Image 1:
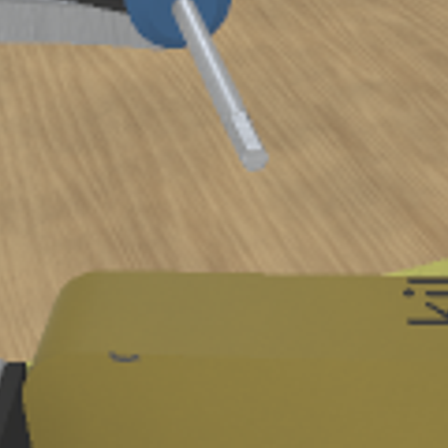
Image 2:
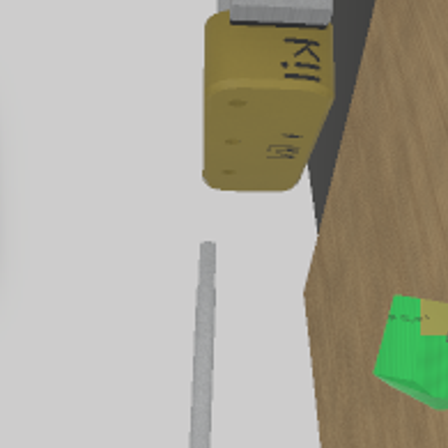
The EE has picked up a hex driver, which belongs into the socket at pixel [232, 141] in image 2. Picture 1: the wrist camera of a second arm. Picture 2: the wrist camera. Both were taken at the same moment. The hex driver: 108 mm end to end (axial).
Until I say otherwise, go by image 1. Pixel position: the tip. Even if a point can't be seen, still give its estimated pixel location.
(255, 160)
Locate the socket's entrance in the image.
(334, 315)
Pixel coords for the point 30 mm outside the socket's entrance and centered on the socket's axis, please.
(345, 178)
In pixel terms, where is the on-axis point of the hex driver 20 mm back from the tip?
(221, 89)
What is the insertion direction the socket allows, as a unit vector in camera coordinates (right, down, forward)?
[-0.02, 0.47, -0.88]
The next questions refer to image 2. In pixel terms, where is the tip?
(208, 245)
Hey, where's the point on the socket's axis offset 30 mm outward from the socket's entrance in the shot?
(230, 276)
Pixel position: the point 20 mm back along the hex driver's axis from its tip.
(204, 336)
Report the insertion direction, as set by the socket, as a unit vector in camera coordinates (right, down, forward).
[0.02, -1.00, -0.02]
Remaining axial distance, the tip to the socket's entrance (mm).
26 mm
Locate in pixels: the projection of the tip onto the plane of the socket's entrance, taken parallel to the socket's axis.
(210, 123)
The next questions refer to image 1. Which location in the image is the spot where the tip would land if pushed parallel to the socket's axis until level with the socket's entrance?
(233, 277)
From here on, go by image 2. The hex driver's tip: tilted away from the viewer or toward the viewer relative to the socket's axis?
away
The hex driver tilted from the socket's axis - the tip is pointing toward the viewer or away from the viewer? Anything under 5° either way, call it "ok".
away
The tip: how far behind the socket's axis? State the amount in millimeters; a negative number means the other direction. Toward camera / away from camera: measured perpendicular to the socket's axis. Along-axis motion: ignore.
-11
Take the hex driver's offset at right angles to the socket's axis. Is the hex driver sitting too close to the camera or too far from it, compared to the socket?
Too close
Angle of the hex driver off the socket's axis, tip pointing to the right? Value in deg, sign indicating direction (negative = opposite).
1
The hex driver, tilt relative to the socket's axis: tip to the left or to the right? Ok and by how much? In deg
right, 1°
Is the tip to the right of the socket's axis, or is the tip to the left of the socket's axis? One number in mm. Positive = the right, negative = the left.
-5
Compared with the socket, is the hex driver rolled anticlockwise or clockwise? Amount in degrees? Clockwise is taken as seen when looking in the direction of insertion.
Unclear from this view: somewhere between 26° clockwise and 5° anticlockwise. A closer look or another angle would help.
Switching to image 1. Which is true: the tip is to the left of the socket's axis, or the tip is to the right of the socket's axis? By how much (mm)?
left, 12 mm
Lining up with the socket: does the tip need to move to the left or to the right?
right
